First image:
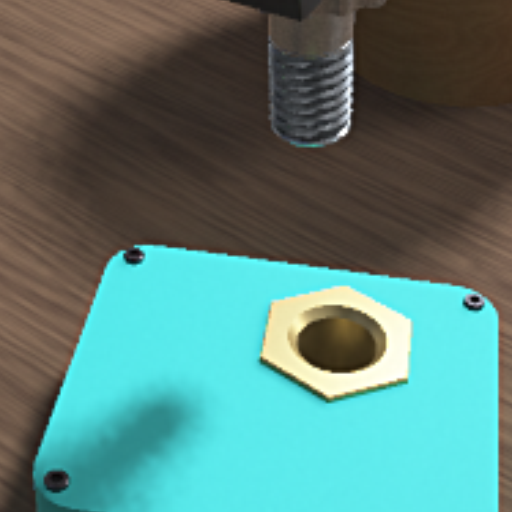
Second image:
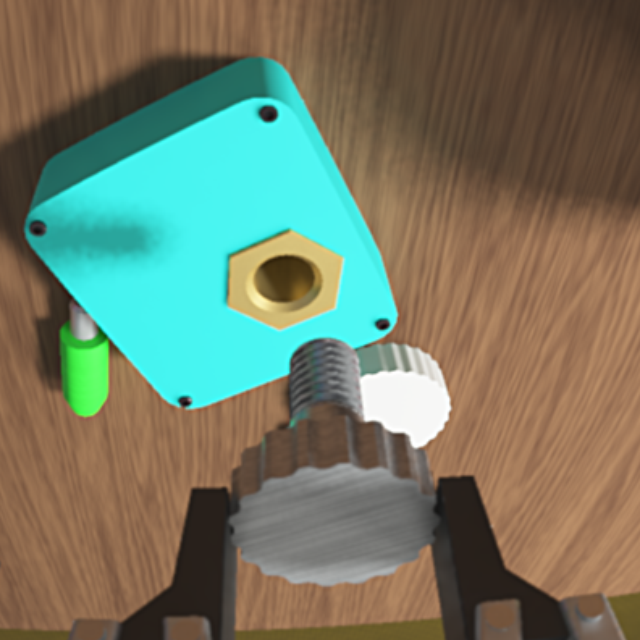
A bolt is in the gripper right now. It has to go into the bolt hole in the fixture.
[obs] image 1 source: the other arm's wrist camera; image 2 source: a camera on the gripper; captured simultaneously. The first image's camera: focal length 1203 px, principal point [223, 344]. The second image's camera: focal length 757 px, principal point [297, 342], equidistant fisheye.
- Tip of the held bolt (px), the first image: [310, 125]
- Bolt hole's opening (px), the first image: [337, 338]
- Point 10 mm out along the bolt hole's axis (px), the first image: [342, 303]
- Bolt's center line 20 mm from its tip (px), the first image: [311, 35]
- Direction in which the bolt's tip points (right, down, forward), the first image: [0.04, 0.70, 0.71]
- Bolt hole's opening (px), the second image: [284, 284]
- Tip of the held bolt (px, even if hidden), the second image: [323, 361]
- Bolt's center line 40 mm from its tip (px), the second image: [333, 507]
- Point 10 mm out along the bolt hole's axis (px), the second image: [287, 307]
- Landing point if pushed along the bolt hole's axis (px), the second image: [303, 240]
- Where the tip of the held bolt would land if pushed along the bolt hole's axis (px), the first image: [292, 297]
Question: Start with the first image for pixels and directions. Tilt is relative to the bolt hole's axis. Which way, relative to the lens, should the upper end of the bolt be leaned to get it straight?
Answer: Away from the lens
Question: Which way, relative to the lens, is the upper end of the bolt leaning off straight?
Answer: Toward the lens
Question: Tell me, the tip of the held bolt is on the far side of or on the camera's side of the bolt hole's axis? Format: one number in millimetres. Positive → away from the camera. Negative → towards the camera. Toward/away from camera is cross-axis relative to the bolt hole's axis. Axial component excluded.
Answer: 11.2
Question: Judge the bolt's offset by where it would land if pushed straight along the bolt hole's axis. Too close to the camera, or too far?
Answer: Too far.
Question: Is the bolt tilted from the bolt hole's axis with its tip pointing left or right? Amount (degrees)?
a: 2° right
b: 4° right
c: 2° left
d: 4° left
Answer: b
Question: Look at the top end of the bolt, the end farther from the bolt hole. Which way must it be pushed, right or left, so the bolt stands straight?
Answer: Right
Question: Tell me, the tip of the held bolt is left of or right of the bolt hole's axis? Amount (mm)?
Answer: Left, 10.9 mm
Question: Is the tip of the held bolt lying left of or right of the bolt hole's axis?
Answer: Left
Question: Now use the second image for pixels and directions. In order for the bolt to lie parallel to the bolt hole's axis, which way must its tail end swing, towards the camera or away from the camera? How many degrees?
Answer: Away, 3°
